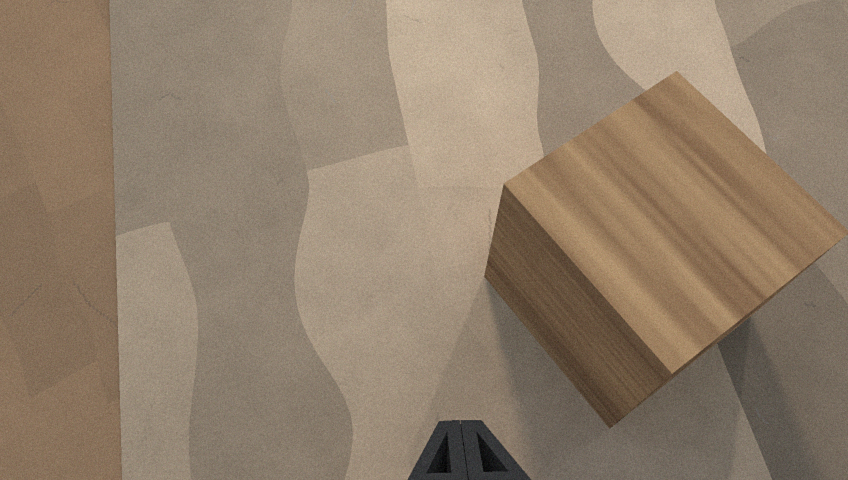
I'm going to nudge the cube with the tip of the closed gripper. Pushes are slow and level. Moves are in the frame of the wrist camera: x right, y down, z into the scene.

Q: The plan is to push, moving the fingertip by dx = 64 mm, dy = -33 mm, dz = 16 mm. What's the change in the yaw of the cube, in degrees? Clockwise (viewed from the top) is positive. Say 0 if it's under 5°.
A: -41
